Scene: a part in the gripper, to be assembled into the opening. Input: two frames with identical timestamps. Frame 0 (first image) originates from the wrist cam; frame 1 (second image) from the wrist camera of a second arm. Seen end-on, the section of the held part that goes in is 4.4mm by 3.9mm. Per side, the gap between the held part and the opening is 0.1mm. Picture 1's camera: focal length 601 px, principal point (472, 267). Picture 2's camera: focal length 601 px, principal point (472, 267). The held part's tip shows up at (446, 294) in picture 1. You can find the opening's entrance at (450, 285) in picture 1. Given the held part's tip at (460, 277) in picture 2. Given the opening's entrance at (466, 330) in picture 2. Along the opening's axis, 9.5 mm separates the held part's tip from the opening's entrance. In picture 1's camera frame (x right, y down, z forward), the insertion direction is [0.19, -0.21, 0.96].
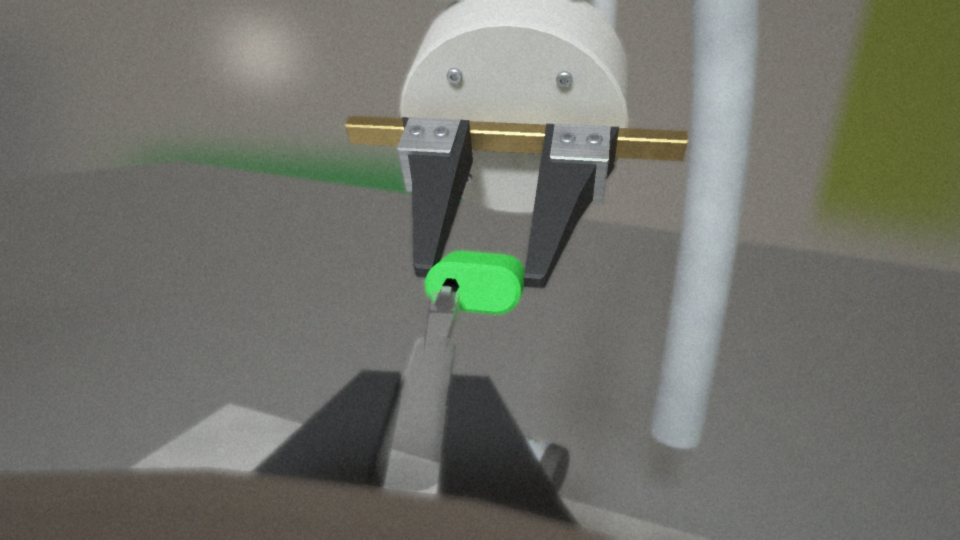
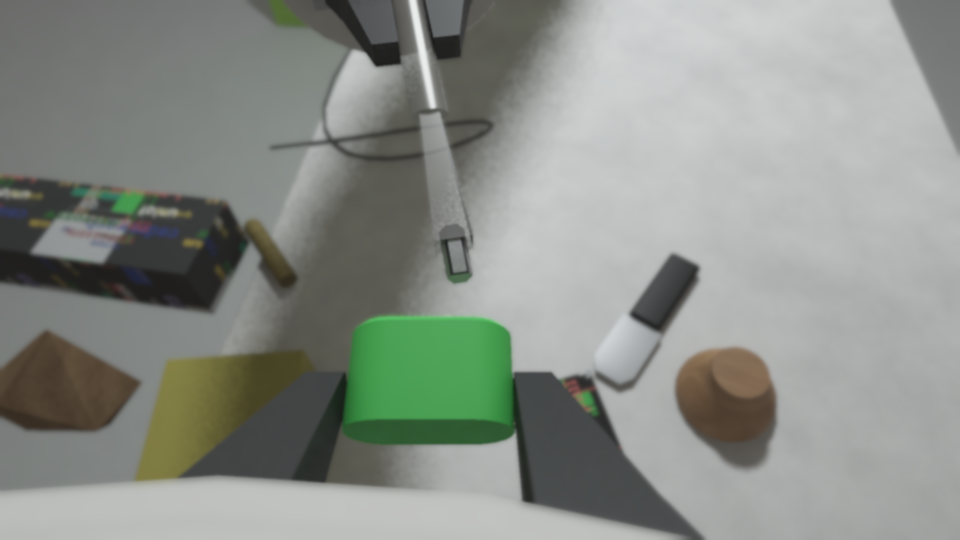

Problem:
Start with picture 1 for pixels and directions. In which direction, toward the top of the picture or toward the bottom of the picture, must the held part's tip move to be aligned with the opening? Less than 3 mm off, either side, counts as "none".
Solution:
none
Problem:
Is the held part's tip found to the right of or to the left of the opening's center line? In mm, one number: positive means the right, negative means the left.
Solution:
1.1
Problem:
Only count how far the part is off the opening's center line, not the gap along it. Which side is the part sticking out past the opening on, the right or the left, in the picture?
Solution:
right
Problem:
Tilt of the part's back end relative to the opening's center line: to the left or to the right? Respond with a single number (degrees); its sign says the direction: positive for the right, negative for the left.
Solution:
10
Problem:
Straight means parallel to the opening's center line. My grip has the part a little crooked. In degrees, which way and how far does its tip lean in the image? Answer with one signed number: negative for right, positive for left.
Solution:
10°
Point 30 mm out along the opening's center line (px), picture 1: (418, 320)
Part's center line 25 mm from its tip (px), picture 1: (439, 325)
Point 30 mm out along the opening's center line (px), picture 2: (467, 182)
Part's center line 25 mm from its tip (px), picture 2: (438, 162)
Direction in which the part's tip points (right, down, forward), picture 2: [0.17, 0.84, -0.51]
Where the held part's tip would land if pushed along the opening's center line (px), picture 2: (459, 329)
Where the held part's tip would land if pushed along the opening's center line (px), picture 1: (455, 284)
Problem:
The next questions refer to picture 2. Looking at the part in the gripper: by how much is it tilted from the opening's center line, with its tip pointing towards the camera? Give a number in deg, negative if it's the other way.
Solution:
-1
